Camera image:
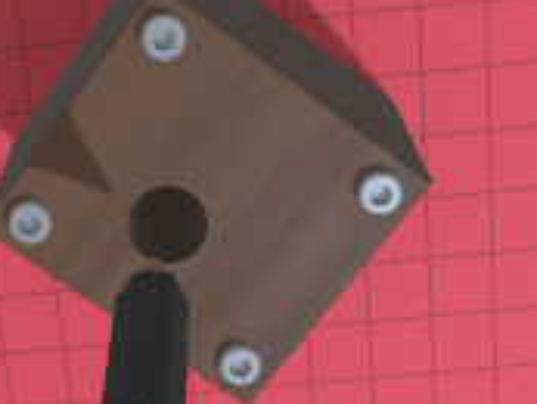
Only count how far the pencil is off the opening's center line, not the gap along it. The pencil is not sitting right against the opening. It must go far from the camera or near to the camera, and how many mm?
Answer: Near to the camera, by 2 mm.
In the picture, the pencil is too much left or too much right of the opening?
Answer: Too much left
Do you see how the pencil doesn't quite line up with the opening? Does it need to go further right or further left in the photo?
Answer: It needs to go further right.
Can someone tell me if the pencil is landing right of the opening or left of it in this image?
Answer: It's landing left of it.
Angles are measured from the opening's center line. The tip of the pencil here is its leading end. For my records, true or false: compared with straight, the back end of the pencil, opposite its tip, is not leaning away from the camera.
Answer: False
